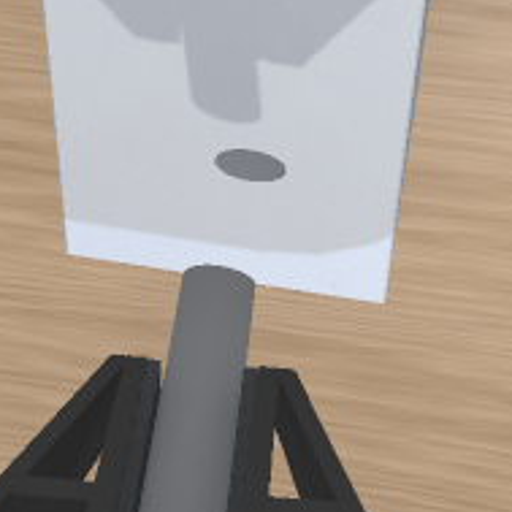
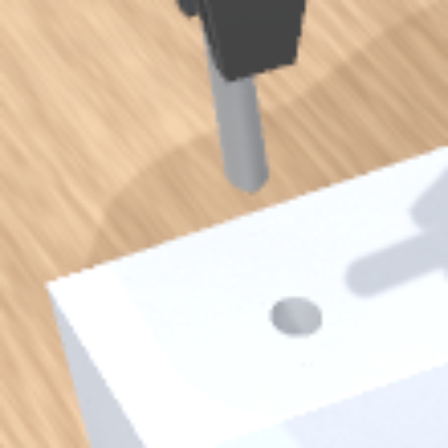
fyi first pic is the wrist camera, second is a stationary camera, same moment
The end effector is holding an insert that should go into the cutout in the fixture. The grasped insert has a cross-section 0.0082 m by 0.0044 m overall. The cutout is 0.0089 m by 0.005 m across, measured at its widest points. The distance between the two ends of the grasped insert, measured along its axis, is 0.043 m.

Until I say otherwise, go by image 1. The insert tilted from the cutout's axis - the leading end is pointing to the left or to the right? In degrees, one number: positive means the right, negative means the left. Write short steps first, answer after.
Leading end at (219, 277)
30 mm back along its center line: (186, 494)
If it were straight, that would be at (153, 501)
The difference has a component of 30.0 px to the right
At about 10.67 px/mm, that's 30.0 / 10.67 = 2.8 mm
Its rear end leans asin(2.8 / 30) = 5° that way, so its leading end points to the left
Final answer: -5
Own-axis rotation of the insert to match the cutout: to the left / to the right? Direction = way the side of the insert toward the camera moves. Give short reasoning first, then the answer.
Across its leading end, its midline runs from (188, 271) to (250, 282)
Matched to the cutout, that would run from (188, 274) to (251, 279)
So it's rolled about 7° to the right
Final answer: left
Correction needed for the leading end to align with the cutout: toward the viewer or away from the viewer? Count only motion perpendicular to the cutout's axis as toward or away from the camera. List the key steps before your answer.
Image 1: leading end at (219, 277), cutout at (250, 165)
Image 2: leading end at (246, 173), cutout at (296, 316)
Let g be the gap along the axis, d the offset away from image 1's camera, and s the offset to the right in image 1
s ≈ 0.3 mm
In image 1 it looks 12.9 mm out along the axis: 0.67 g + 0.74 d = 12.9
In image 2 it looks -1.4 mm across the axis (right is positive): -1.0 d - 0.01 s = -1.4
Solving: g = 17.7 mm, d = 1.4 mm
Final answer: toward
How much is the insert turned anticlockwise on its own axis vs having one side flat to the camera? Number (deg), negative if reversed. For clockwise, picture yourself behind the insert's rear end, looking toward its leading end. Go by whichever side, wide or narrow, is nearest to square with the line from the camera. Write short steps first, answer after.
Across its leading end, its midline runs from (188, 271) to (250, 282)
Square to the camera, that would run from (188, 272) to (251, 281)
So it's rolled about 2° clockwise
Final answer: -2
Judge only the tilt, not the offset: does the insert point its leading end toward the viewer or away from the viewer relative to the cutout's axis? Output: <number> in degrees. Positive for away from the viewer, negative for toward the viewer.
+4
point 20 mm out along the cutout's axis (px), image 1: (215, 282)
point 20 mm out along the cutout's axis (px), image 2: (255, 150)
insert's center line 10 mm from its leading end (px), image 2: (234, 91)
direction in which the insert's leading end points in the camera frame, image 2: [0.06, 0.84, 0.54]
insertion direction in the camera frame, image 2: [0.16, 0.87, 0.47]
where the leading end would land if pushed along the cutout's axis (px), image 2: (283, 321)
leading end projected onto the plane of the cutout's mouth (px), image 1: (250, 174)
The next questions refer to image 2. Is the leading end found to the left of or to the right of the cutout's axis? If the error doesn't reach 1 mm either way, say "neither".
left
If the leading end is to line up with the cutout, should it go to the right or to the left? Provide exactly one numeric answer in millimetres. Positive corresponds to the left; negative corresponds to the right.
-1.4
